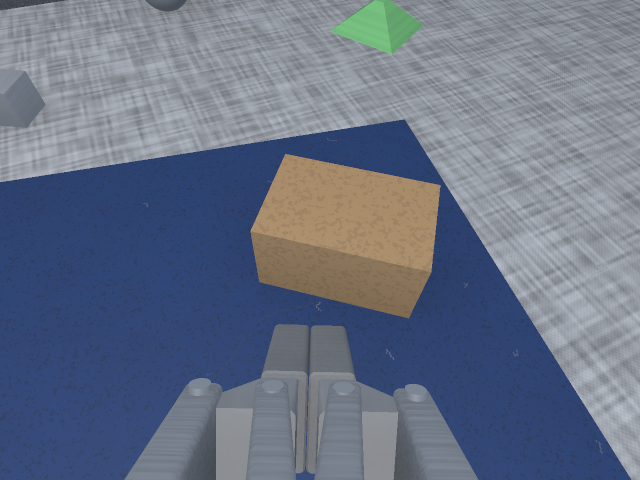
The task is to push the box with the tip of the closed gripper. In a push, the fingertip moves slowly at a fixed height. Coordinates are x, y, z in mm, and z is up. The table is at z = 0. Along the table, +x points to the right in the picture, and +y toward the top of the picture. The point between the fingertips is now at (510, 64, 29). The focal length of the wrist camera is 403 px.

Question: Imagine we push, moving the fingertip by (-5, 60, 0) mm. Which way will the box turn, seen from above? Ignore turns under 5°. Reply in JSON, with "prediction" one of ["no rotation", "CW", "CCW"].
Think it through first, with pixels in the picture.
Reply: The push goes from (309, 364) to (298, 215).
In the picture, it goes mostly up.
The center of mass is at (346, 235). Projected to the push's height, it's at (348, 219).
The push's line passes left of the center of mass.
Pushing up, left of the center of mass, turns it clockwise.
Answer: {"prediction": "CW"}

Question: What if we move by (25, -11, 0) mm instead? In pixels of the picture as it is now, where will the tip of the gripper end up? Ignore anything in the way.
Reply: (390, 400)

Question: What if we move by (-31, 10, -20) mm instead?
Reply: (224, 354)

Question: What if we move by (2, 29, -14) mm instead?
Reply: (314, 302)

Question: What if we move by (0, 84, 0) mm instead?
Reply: (312, 174)

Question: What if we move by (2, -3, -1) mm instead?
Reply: (313, 375)

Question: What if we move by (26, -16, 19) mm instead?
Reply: (409, 403)
